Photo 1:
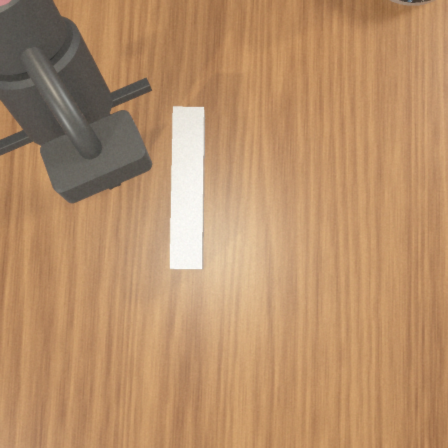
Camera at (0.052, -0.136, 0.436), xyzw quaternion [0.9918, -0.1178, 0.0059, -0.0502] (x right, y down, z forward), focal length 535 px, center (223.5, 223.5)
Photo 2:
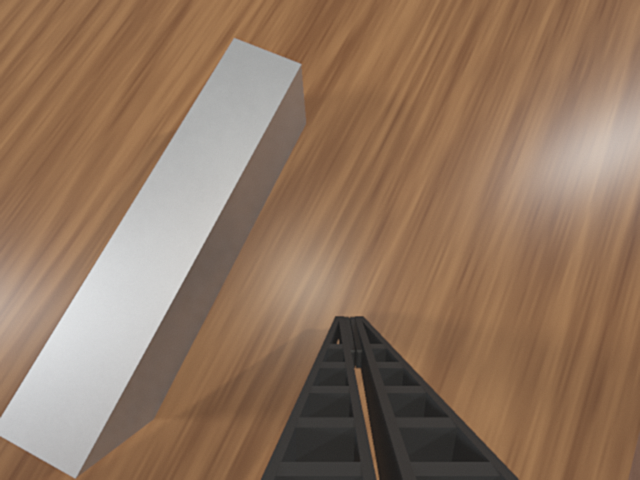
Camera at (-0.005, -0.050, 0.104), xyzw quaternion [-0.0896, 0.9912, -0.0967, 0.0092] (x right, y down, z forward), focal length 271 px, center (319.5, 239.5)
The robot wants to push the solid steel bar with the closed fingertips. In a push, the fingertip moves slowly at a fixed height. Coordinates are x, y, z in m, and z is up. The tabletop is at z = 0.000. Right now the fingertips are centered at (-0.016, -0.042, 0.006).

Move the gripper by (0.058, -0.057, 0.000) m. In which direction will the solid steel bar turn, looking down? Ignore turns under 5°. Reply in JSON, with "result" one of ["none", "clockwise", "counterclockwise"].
{"result": "counterclockwise"}

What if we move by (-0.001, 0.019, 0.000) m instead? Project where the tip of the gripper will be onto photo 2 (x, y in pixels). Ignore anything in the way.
(343, 382)

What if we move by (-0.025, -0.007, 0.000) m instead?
(422, 317)

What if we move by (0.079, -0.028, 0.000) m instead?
(153, 207)
